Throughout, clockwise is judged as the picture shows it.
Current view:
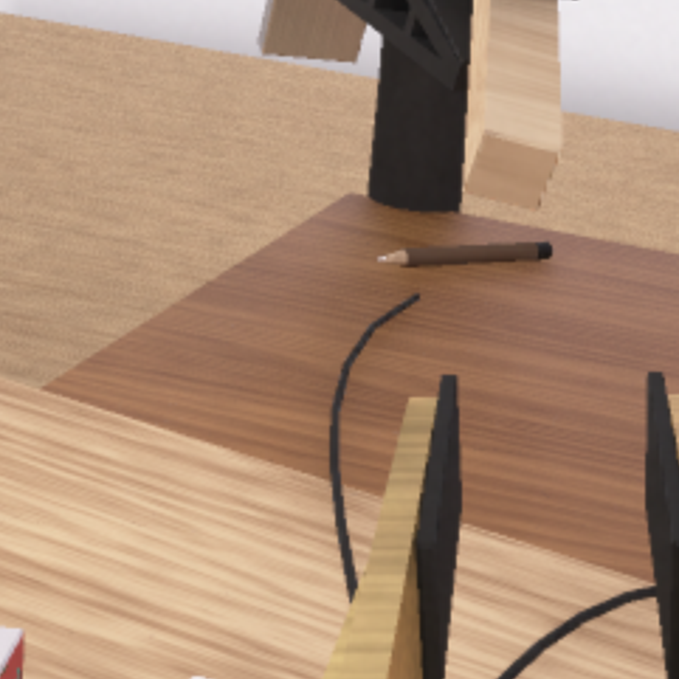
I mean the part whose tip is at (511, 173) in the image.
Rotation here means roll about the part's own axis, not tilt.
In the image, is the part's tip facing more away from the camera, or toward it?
toward
